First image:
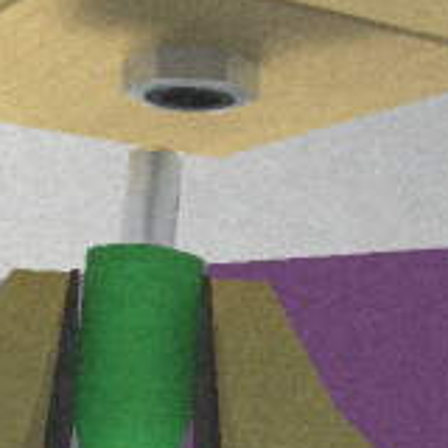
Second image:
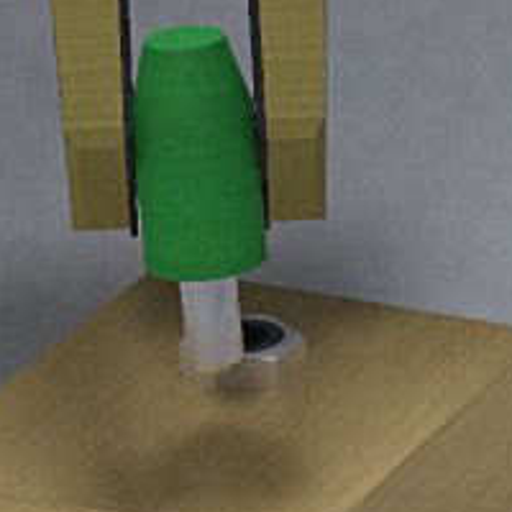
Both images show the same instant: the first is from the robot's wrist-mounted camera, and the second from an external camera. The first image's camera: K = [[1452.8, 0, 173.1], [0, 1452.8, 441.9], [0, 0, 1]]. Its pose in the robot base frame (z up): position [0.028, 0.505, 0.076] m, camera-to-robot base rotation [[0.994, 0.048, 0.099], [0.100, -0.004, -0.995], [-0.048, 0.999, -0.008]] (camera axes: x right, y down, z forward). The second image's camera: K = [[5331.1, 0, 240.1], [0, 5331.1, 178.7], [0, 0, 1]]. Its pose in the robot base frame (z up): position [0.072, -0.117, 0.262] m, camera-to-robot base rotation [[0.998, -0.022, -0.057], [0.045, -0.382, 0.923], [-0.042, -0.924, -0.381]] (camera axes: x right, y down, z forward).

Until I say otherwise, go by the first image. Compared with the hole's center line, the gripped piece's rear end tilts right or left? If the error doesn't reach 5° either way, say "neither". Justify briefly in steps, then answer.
Leading end at (156, 150)
20 mm back along its center line: (137, 346)
If it were straight, that would be at (147, 349)
The difference has a component of 9.3 px left
At about 9.99 px/mm, that's 9.3 / 9.99 = 0.9 mm
Its rear end leans asin(0.9 / 20) = 3° that way, so its leading end points right
So: neither
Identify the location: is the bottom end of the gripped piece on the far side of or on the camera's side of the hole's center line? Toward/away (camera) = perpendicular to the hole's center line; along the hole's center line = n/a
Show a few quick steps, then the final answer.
The first image: leading end at (156, 150), hole at (189, 98)
The second image: leading end at (216, 365), hole at (242, 336)
Let g be the gap along the axis, d the offset away from the first image's camera, and s the offset to the right in the first image
s ≈ -2.9 mm
In the first image it looks 5.2 mm out along the axis: 0.97 g + 0.24 d = 5.2
In the second image it looks -2.8 mm out along the axis: 0.91 g - 0.41 d + 0.01 s = -2.8
Solving: g = 2.4 mm, d = 12.0 mm
So: Far side
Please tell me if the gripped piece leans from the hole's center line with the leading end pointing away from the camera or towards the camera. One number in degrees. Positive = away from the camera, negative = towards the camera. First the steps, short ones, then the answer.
If it were straight, the gripped piece would be seen about 78° from end-on
It's seen about 74° from end-on
Its rear end leans 78 - 74 = 4° towards the camera, so its leading end points away from the camera
So: 4
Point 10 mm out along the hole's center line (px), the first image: (184, 206)
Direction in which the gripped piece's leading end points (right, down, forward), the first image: [0.09, -0.99, 0.08]
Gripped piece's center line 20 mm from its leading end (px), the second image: (197, 173)
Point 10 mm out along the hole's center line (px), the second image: (238, 244)
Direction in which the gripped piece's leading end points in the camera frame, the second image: [0.09, 0.95, 0.31]
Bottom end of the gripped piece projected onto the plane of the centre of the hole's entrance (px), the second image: (217, 388)
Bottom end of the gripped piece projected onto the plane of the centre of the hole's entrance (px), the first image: (157, 127)
